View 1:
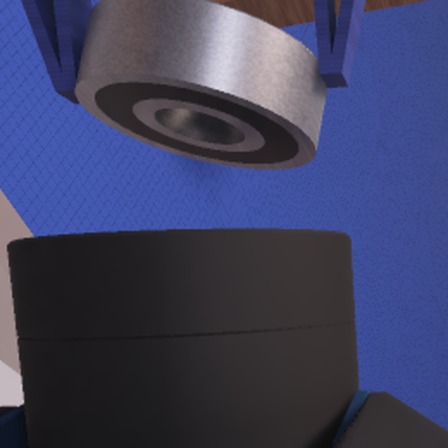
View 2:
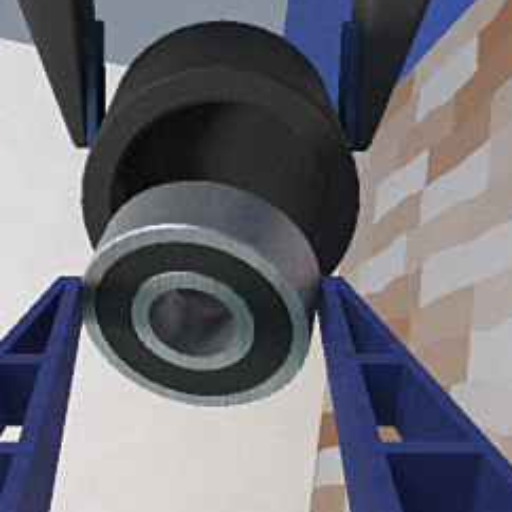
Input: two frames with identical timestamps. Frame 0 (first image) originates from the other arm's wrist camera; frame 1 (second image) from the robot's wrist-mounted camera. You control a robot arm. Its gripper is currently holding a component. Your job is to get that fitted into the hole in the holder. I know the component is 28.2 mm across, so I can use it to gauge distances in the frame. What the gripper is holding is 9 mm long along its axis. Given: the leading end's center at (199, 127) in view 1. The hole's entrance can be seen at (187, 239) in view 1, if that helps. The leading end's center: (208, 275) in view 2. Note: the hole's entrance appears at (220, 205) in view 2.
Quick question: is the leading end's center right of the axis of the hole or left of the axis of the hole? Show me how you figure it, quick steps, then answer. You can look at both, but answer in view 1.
Leading end at (199, 127), hole at (187, 239)
Gap along the axis ≈ 13.5 mm
Pushed straight in, it lands at (208, 240)
Its miss has a component of 21.3 px right
Scale that way ≈ 8.62 px/mm
Offset = 21.3 / 8.62 = 2.5 mm
So: right
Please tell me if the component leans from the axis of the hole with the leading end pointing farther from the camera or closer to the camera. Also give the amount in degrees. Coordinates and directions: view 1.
closer, 9°
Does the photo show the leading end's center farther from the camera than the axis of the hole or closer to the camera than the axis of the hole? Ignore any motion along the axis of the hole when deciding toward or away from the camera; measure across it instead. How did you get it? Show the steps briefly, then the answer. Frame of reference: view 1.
View 1: leading end at (199, 127), hole at (187, 239)
View 2: leading end at (208, 275), hole at (220, 205)
Let g be the gap along the axis, d the offset away from view 1's camera, and s the offset to the right in view 1
s ≈ 2.5 mm
In view 1 it looks 13.3 mm out along the axis: 1.0 g - 0.05 d = 13.3
In view 2 it looks 8.9 mm out along the axis: 0.37 g + 0.89 d + 0.27 s = 8.9
Solving: g = 13.5 mm, d = 3.6 mm
So: farther
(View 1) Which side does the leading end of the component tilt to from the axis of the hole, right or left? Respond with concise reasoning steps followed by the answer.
Leading end at (199, 127)
10 mm back along its center line: (214, 47)
If it were straight, that would be at (193, 40)
The difference has a component of 21.0 px right
At about 8.63 px/mm, that's 21.0 / 8.63 = 2.4 mm
Its rear end leans asin(2.4 / 10) = 14° that way, so its leading end points left
So: left
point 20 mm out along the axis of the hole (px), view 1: (172, 62)
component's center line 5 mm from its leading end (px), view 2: (200, 300)
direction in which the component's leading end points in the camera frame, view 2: [0.21, -0.58, 0.78]
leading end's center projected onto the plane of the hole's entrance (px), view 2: (210, 233)
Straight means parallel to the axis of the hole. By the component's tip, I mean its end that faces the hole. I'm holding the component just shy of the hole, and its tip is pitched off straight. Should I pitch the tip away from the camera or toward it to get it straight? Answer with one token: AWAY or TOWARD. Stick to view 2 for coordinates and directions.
AWAY
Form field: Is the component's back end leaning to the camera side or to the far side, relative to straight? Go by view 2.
The back end leans 13° to the far side.
